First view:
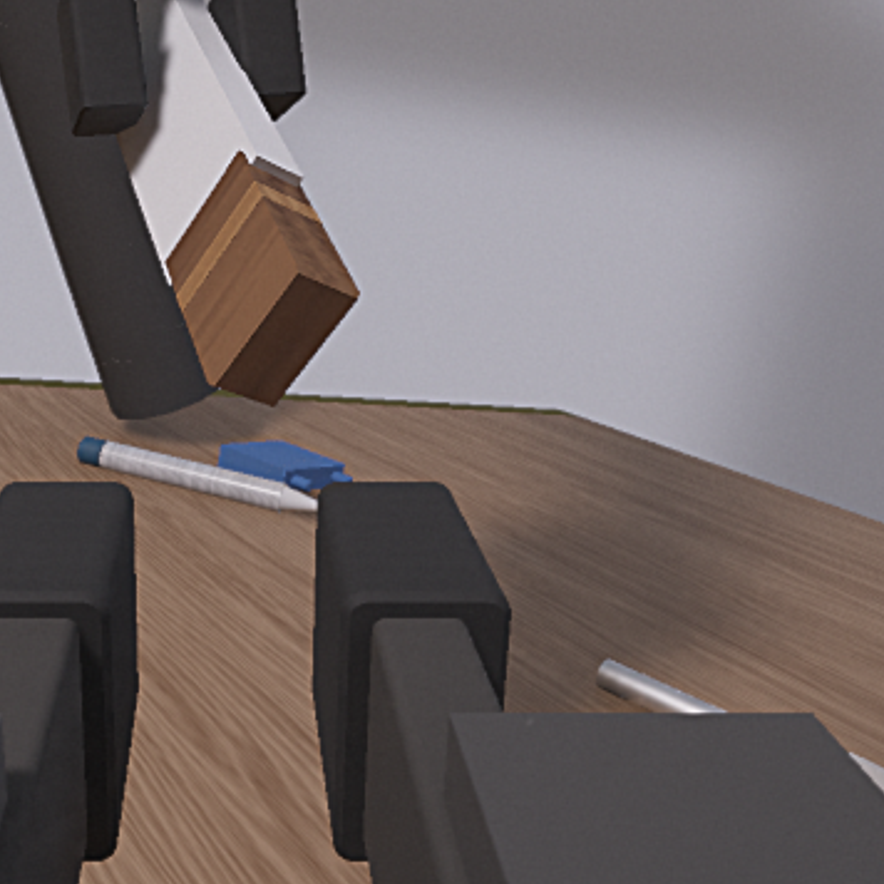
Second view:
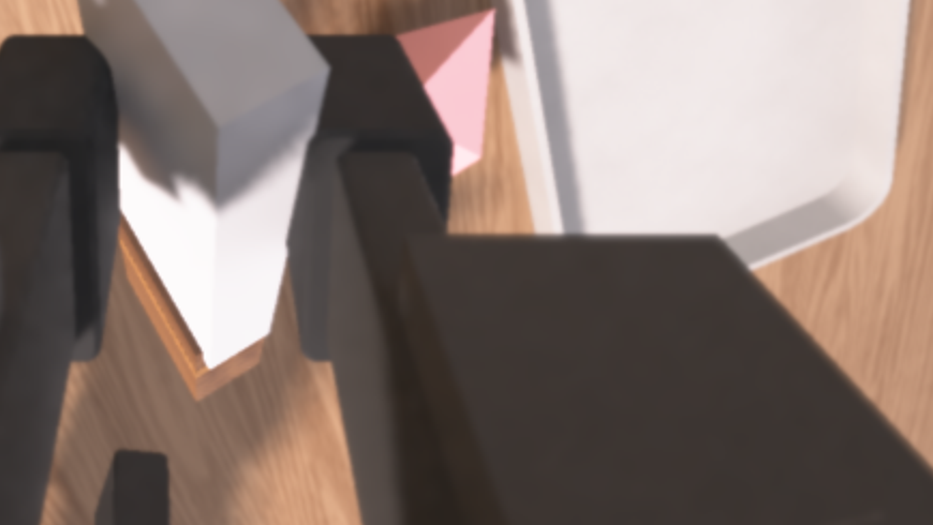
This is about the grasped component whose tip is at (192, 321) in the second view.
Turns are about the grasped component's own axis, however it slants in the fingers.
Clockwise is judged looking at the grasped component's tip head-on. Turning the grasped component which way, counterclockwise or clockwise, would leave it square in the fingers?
counterclockwise
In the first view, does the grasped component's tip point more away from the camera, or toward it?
toward
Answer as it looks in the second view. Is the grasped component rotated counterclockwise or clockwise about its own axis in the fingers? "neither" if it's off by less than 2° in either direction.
counterclockwise
